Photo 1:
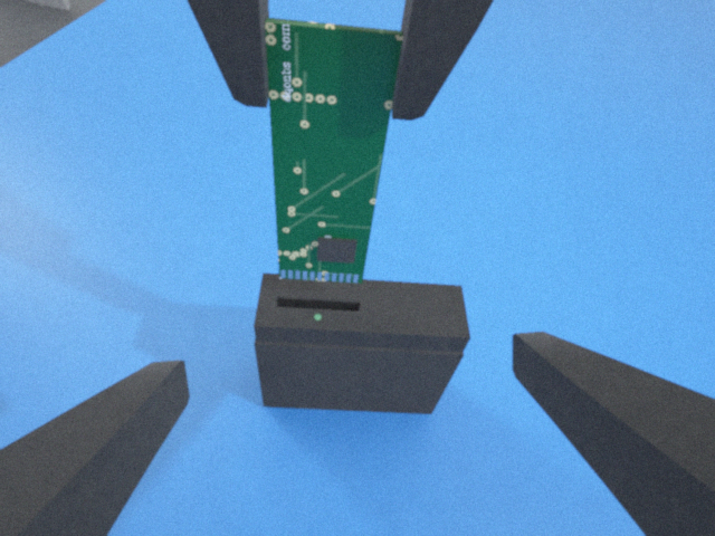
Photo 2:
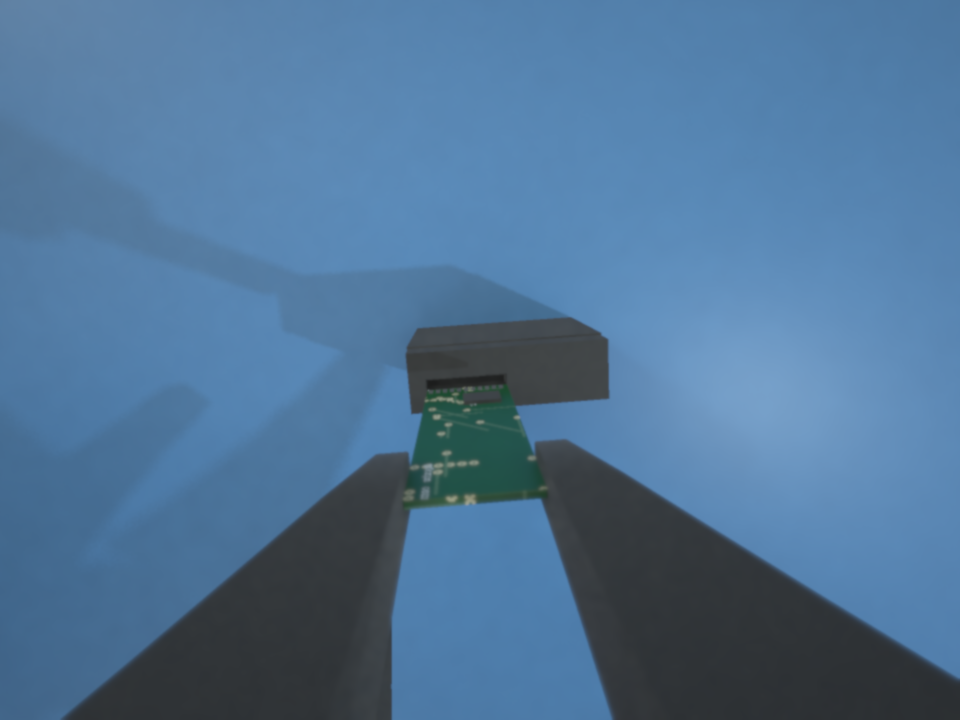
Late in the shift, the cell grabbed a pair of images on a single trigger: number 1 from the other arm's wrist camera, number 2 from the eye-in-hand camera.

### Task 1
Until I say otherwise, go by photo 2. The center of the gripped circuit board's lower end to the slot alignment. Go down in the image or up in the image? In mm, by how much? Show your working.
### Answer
Tip at [467, 389], slot at [466, 382]
Gap along the axis ≈ 11.4 mm
Pushed straight in, it lands at [466, 380]
Its miss has a component of 1.8 px up in the image
Scale that way ≈ 3.12 px/mm
Offset = 1.8 / 3.12 = 0.6 mm
So: down, 0.6 mm
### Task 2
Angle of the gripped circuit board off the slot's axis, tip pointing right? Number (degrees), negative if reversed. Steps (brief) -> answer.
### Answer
Tip at [467, 389]
50 mm back along its center line: [472, 454]
If it were straight, that would be at [472, 454]
The difference has a component of 0.1 px left
At about 5.12 px/mm, that's 0.1 / 5.12 = 0.0 mm
Its rear end leans asin(0.0 / 50) = 0° that way
So: 0
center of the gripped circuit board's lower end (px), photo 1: [321, 279]
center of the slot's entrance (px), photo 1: [318, 304]
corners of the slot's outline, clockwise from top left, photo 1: [277, 297], [360, 302], [360, 311], [276, 306]
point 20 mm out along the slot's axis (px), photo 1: [321, 260]
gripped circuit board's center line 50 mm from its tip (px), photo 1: [329, 124]
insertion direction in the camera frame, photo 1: [-0.09, 0.63, 0.77]
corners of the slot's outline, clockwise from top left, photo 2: [425, 380], [505, 374], [506, 384], [426, 390]
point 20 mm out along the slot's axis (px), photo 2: [467, 399]
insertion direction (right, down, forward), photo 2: [-0.04, -0.19, 0.98]
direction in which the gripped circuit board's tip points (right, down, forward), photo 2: [-0.04, -0.20, 0.98]
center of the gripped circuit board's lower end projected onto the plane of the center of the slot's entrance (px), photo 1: [319, 302]
